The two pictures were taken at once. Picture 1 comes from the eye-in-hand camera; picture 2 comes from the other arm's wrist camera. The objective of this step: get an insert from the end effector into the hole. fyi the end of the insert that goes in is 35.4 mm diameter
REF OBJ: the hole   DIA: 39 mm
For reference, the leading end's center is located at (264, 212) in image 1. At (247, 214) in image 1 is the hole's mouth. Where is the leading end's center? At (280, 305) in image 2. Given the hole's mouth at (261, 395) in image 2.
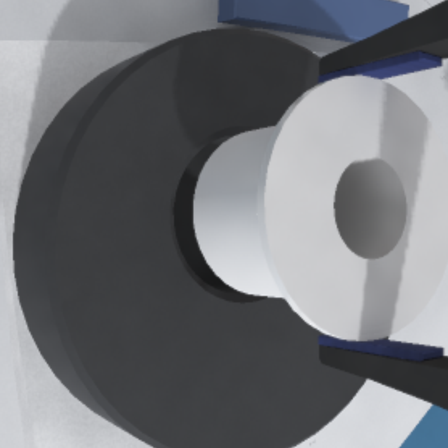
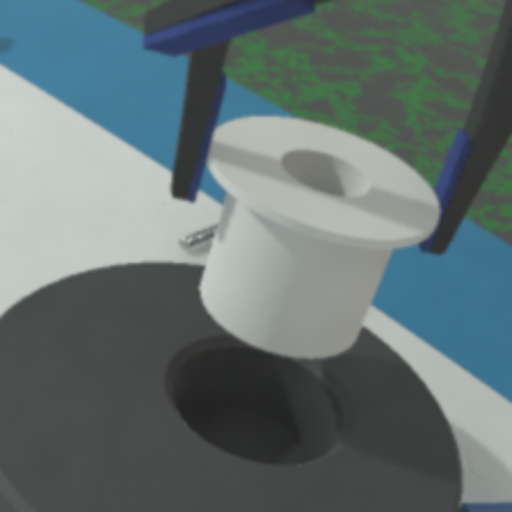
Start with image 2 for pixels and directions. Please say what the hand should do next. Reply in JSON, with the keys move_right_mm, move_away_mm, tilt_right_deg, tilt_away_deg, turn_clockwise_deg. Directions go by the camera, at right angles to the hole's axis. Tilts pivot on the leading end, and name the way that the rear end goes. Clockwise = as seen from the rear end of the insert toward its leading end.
{"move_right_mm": 2.0, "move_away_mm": -8.3, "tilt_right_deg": -1, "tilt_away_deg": 0, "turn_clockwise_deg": 0}
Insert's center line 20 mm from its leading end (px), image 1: (325, 209)
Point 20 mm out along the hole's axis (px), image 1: (299, 214)
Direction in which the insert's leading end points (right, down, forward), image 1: [-0.65, 0.00, 0.76]
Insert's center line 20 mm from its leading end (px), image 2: (307, 226)
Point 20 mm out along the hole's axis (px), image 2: (285, 322)
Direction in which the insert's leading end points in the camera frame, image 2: [-0.20, 0.76, 0.61]
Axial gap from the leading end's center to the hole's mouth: 1.8 cm
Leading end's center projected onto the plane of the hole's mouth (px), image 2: (259, 371)
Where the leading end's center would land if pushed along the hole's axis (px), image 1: (218, 213)
